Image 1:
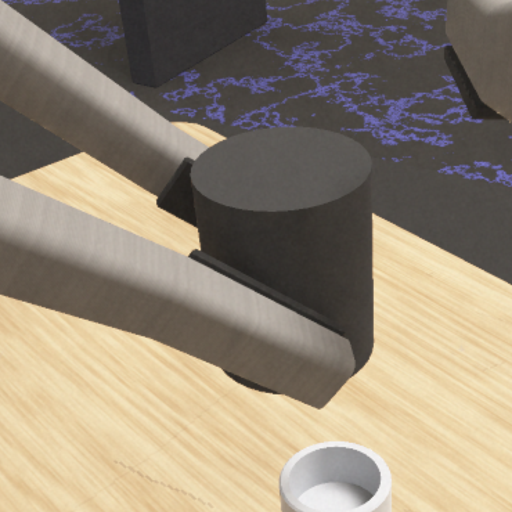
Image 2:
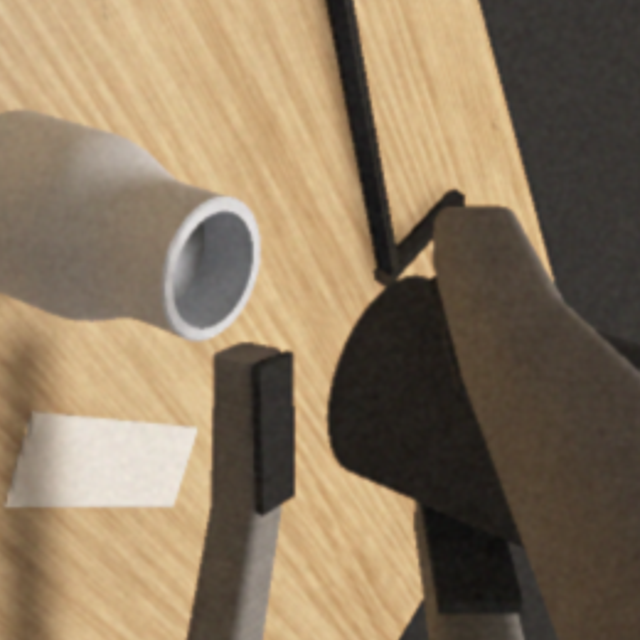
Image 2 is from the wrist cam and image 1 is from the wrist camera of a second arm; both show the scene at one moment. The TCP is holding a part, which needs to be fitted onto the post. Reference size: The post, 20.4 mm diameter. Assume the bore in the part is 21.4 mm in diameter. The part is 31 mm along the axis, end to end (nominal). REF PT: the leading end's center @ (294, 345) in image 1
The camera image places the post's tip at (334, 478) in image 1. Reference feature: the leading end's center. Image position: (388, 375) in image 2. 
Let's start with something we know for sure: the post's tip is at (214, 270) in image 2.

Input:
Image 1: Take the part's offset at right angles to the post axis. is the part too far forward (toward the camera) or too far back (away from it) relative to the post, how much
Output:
too far forward, 3 mm

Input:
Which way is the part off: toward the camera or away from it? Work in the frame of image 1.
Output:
Toward the camera, 3 mm.
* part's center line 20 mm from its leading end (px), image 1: (286, 235)
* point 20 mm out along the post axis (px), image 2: (331, 311)
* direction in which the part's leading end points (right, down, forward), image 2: [-0.78, -0.33, 0.54]
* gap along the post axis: 33 mm
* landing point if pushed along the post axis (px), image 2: (186, 300)
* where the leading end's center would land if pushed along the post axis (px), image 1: (305, 491)
